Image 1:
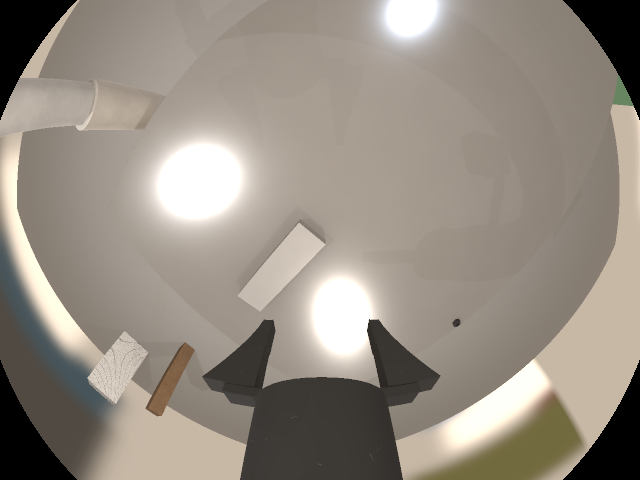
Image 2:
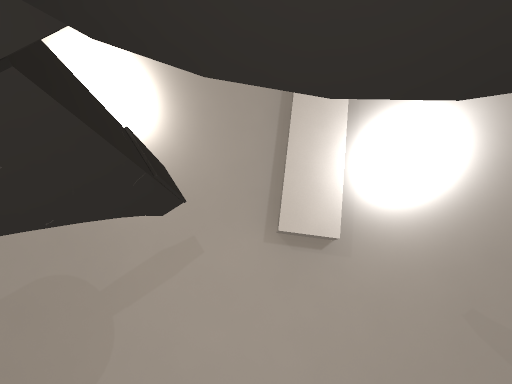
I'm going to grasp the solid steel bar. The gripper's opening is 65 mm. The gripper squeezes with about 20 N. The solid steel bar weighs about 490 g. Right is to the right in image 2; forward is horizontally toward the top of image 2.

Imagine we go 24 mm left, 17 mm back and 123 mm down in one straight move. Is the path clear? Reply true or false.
false
